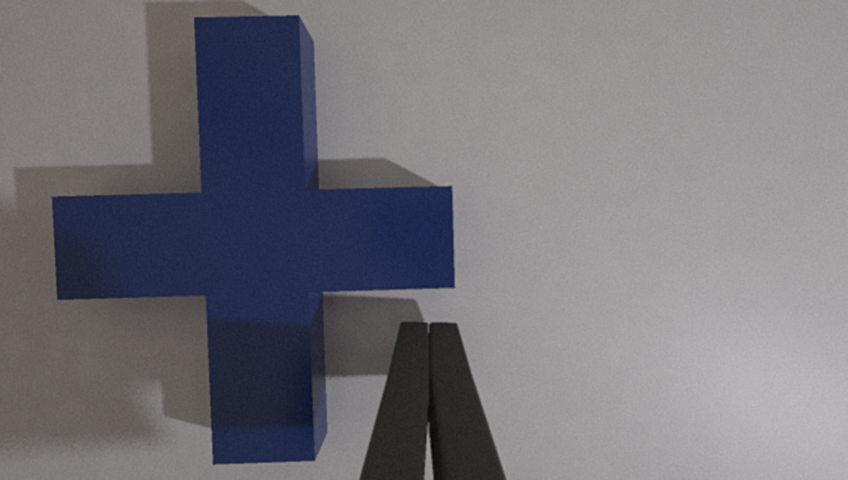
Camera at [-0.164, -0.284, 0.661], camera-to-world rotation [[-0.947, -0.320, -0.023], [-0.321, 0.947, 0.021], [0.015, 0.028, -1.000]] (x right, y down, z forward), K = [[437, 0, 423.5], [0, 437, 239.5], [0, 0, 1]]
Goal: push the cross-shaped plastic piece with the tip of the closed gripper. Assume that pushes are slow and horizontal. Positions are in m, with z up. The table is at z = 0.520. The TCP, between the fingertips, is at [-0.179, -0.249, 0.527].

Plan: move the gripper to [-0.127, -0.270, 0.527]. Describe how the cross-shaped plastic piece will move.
It slides, and turns counterclockwise by about 10° (seen from above).
